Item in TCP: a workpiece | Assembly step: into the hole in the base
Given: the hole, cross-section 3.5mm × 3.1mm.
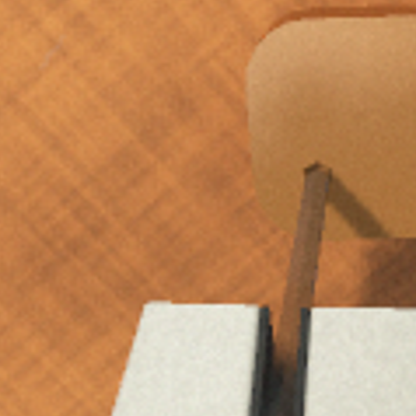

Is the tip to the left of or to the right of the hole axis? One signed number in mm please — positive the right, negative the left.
0.0
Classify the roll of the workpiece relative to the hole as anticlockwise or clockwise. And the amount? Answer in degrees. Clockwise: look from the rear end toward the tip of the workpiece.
Can't tell exactly from this view: somewhere between 25 degrees clockwise and 9 degrees anticlockwise. A closer look or another angle would help.
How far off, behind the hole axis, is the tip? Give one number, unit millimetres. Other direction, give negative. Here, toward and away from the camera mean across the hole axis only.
-0.1
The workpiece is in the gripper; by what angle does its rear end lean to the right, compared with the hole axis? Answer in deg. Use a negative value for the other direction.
0
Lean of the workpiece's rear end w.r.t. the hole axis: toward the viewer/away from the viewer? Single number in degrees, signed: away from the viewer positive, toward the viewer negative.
9
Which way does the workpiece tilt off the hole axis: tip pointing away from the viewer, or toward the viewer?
Toward
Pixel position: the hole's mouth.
(317, 177)
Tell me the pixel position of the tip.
(317, 180)
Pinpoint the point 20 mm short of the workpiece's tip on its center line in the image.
(305, 258)
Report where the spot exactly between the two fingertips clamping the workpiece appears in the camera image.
(291, 363)
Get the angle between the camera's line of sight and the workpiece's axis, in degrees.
24
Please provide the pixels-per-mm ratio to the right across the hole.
8.3
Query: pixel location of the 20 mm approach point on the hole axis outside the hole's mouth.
(310, 226)
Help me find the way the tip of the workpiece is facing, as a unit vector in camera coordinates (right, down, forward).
[-0.02, -0.50, 0.86]
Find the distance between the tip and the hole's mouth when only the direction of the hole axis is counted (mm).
1.8
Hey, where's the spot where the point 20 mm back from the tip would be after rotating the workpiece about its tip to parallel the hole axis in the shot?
(310, 231)
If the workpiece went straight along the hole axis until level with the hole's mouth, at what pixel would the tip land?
(317, 176)
